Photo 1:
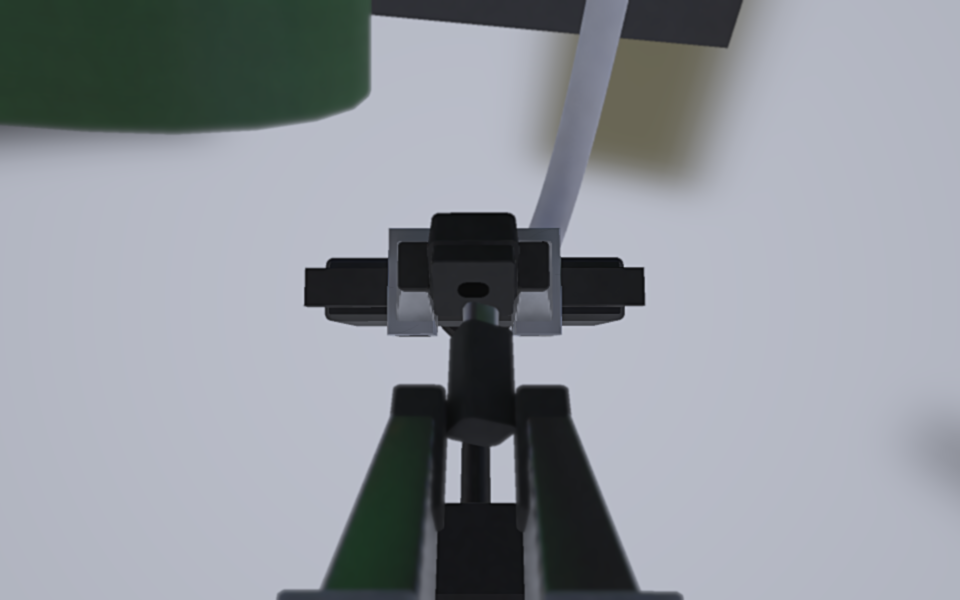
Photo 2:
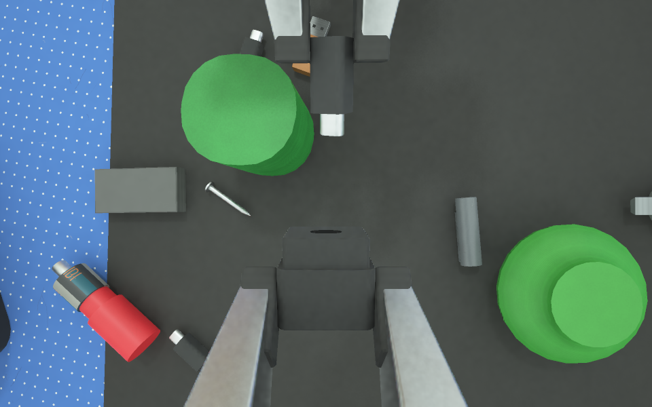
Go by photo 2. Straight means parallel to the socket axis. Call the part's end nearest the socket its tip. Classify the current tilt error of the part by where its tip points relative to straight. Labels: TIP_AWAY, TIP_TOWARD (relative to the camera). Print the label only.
TIP_AWAY
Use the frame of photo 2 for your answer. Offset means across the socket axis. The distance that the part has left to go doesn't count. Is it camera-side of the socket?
No.
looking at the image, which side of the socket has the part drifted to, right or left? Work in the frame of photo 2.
right
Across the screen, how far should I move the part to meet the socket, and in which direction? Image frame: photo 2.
2 mm to the left
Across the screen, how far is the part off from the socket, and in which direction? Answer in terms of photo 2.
2 mm to the right
